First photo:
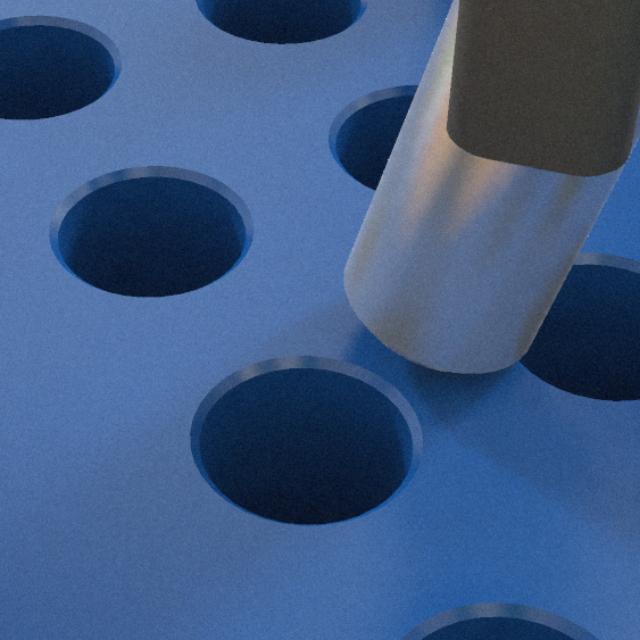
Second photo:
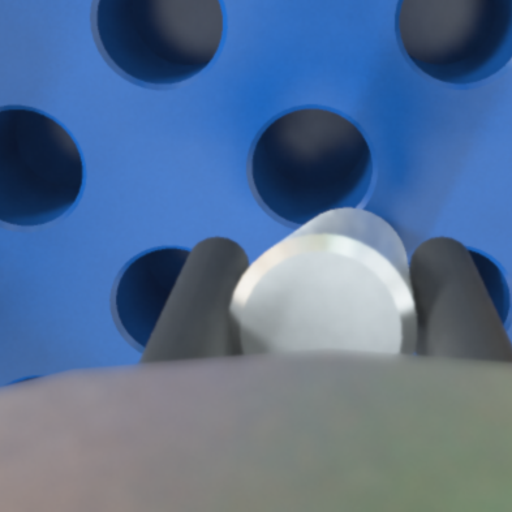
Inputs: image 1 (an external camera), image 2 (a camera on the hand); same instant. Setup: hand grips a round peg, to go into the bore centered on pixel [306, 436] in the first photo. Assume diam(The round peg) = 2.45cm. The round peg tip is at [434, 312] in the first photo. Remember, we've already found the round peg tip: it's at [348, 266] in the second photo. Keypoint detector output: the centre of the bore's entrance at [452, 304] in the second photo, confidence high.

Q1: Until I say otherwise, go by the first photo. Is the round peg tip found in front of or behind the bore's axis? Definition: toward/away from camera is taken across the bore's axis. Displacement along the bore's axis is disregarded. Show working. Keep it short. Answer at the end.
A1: The first photo: tip at [434, 312], bore at [306, 436]
The second photo: tip at [348, 266], bore at [452, 304]
Let g be the gap along the axis, d the offset away from the first photo's camera, and s the offset to the right in the first photo
s ≈ 14.0 mm
In the first photo it looks 15.9 mm out along the axis: 0.69 g + 0.73 d - 0.04 s = 15.9
In the second photo it looks -17.7 mm across the axis (right is positive): -0.99 d + 0.15 s = -17.7
Solving: g = 2.7 mm, d = 20.0 mm
Answer: behind
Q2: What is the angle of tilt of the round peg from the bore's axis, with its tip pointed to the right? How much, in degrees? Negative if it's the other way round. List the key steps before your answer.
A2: Tip at [434, 312]
20 mm back along its center line: [491, 189]
If it were straight, that would be at [447, 184]
The difference has a component of 44.2 px to the right
At about 8.75 px/mm, that's 44.2 / 8.75 = 5.1 mm
Its rear end leans asin(5.1 / 20) = 15° that way, so its tip points to the left
Answer: -15
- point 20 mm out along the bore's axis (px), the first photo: [311, 309]
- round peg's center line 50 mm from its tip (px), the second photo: [330, 308]
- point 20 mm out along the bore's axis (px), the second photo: [468, 347]
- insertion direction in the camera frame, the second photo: [0.00, -0.24, 0.97]
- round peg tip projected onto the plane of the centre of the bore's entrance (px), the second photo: [348, 261]
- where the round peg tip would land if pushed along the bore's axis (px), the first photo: [432, 328]
